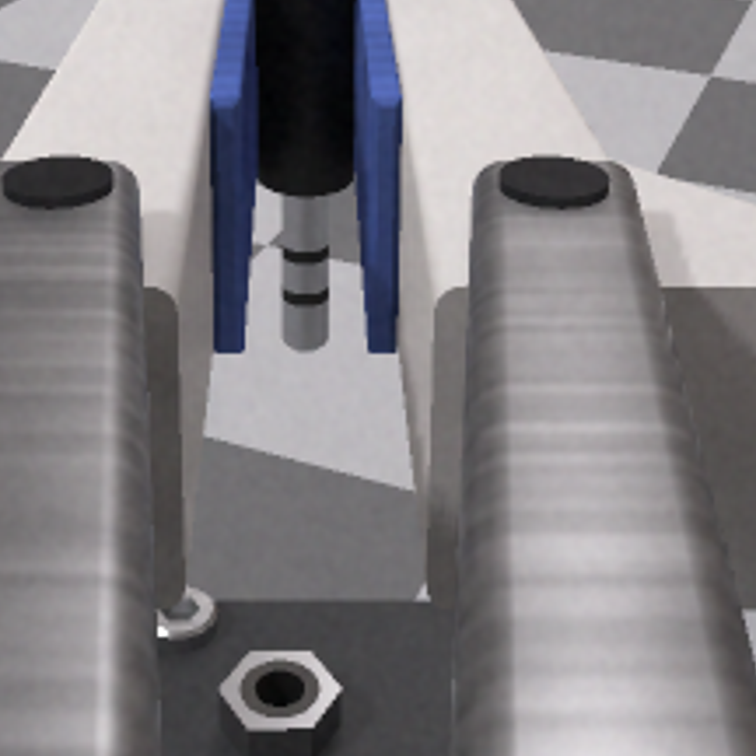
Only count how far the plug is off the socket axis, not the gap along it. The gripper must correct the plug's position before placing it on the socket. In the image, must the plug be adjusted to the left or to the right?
To the left
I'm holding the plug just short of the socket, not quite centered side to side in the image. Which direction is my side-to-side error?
Rightward.
